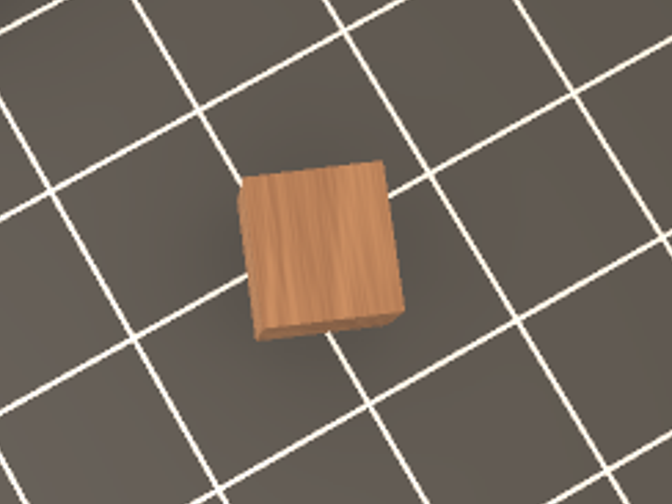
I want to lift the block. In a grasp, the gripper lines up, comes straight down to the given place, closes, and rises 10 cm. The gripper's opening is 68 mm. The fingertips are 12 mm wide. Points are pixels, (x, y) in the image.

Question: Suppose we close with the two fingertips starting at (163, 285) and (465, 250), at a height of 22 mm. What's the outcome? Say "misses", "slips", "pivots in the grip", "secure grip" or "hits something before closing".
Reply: secure grip
